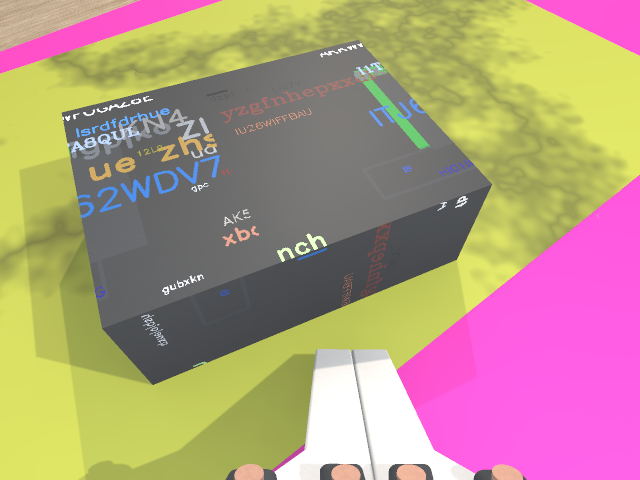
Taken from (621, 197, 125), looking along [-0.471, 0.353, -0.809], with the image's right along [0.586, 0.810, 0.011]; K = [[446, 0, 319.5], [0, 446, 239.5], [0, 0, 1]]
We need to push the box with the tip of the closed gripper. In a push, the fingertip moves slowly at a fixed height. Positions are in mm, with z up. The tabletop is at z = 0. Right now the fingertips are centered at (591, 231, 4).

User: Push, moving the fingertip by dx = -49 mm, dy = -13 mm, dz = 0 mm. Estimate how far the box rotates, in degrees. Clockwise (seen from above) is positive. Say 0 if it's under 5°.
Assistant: 28

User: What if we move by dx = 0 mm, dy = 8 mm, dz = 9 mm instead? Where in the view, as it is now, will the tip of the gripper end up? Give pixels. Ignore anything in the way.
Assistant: (376, 336)
